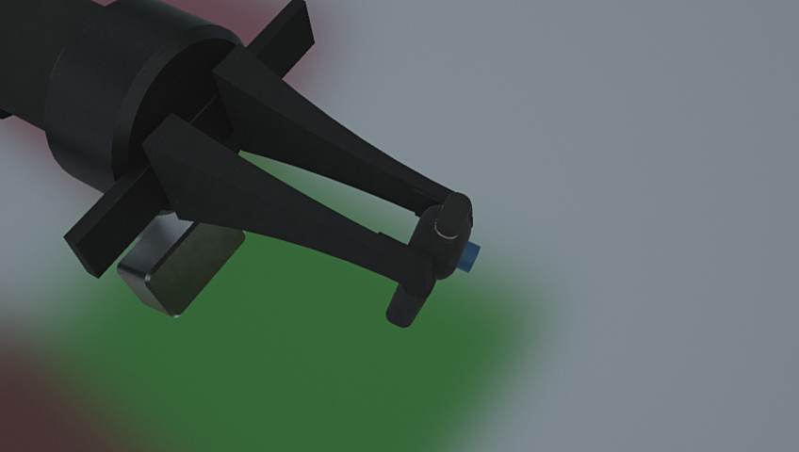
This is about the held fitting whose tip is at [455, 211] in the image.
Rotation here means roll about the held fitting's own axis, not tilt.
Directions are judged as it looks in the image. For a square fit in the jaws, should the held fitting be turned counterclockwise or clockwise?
Clockwise
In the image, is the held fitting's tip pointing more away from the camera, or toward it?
Toward
